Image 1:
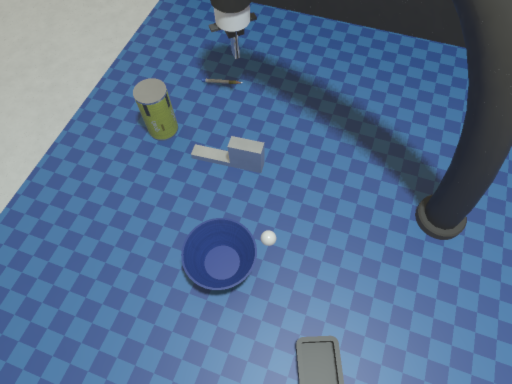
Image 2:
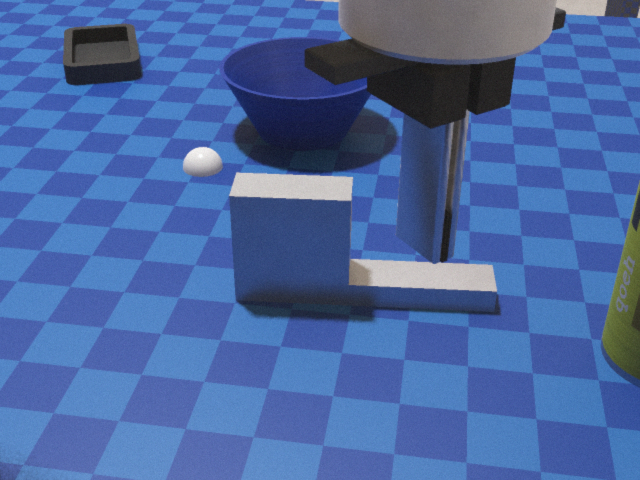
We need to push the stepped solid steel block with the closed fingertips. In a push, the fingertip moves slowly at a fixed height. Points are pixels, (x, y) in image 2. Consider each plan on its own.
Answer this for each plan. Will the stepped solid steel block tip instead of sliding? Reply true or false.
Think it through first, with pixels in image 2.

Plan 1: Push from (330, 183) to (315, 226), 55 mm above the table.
Center of mass: (320, 249)
The push is 55 mm up, and the edge of the base is 14 mm past the center of mass.
Tipping takes table friction over about 0.3, and most tables have more.
Answer: true

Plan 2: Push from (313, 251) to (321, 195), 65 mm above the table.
Center of mass: (320, 249)
The push is 65 mm up, and the edge of the base is 13 mm past the center of mass.
Tipping takes table friction over about 0.2, and most tables have more.
Answer: true

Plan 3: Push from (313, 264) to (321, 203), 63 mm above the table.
Center of mass: (320, 249)
The push is 63 mm up, and the edge of the base is 13 mm past the center of mass.
Tipping takes table friction over about 0.2, and most tables have more.
Answer: true

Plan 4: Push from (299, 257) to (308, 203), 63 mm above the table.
Center of mass: (320, 249)
The push is 63 mm up, and the edge of the base is 14 mm past the center of mass.
Tipping takes table friction over about 0.2, and most tables have more.
Answer: true
